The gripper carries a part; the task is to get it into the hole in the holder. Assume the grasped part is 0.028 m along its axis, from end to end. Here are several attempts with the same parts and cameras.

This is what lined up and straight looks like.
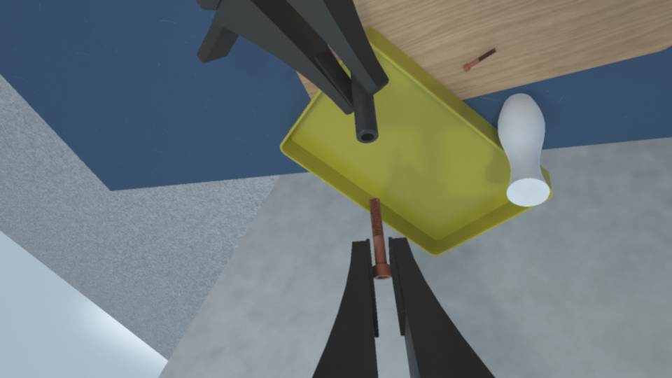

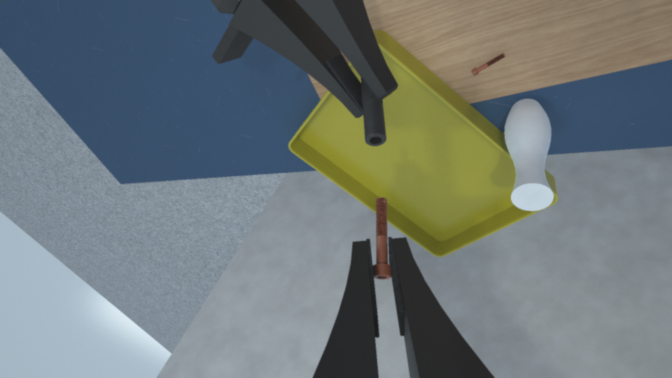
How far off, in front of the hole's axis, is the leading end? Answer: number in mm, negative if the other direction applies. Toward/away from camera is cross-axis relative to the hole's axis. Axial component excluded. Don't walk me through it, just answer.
5.6

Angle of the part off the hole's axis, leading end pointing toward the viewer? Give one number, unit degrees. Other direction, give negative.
0.0

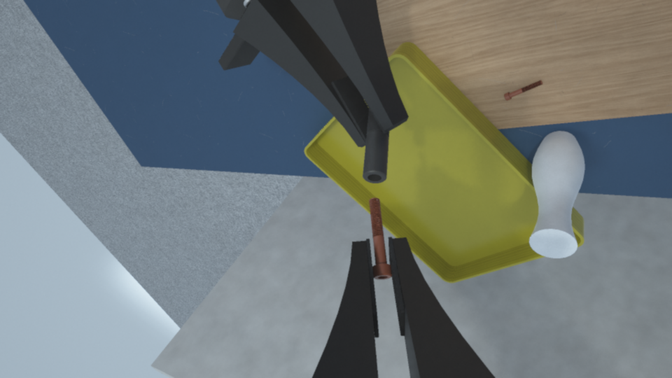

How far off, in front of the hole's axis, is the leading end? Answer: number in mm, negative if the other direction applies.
-1.0

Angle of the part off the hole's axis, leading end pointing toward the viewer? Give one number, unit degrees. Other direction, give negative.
-0.2

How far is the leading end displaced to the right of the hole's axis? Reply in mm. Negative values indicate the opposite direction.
0.5

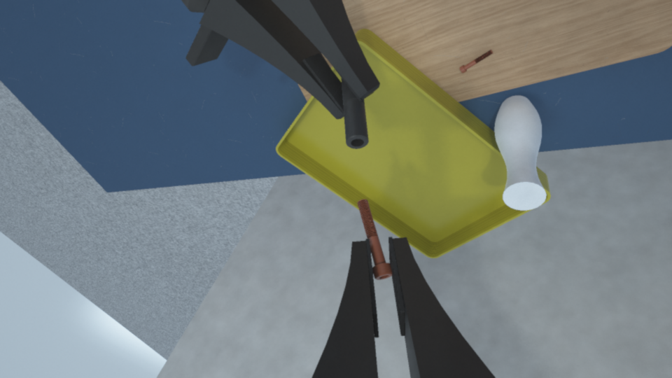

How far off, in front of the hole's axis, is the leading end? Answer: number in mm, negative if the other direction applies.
-1.8

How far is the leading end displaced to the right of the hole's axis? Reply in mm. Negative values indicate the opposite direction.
-0.1

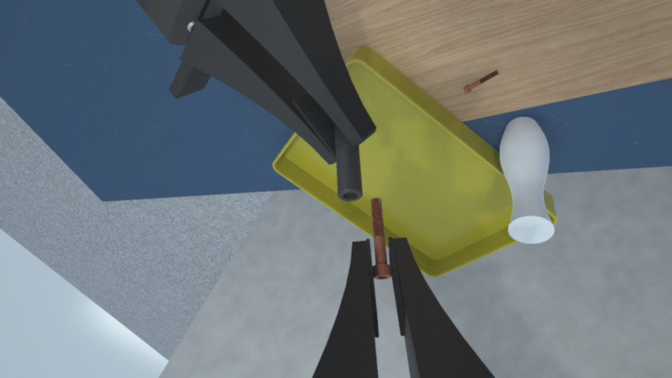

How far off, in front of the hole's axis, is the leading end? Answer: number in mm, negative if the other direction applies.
-4.1

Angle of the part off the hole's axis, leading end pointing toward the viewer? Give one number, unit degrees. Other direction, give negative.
0.0

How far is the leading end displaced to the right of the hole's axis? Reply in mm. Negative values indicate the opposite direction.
9.1
